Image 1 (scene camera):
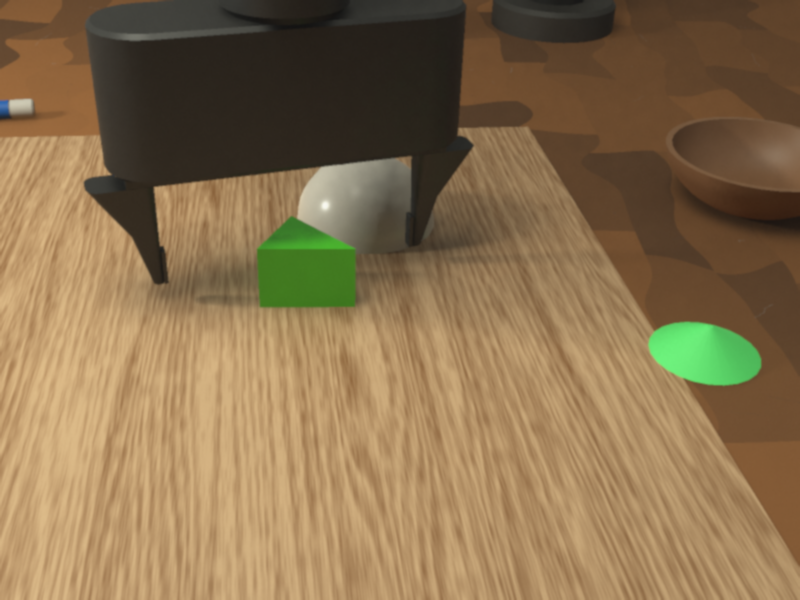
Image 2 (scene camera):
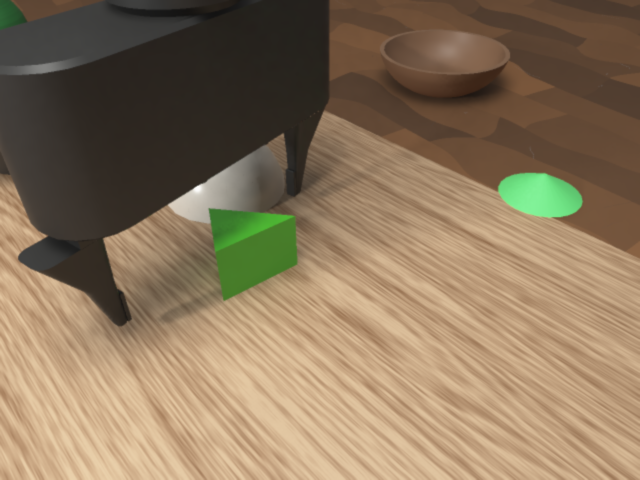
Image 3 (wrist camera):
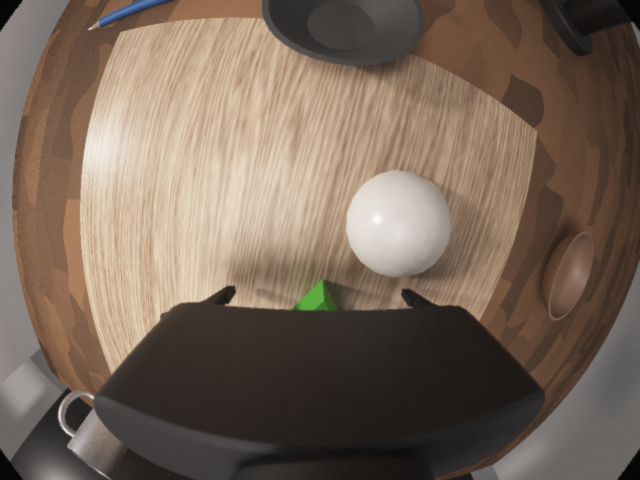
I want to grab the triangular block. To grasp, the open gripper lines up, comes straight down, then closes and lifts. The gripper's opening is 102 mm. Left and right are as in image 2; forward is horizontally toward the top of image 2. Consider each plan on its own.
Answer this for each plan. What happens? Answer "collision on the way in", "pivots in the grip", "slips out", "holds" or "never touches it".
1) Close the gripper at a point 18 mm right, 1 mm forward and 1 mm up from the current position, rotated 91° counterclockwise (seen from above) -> holds
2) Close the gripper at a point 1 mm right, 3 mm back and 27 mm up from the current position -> never touches it
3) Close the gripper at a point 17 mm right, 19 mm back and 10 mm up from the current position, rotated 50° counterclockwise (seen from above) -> holds
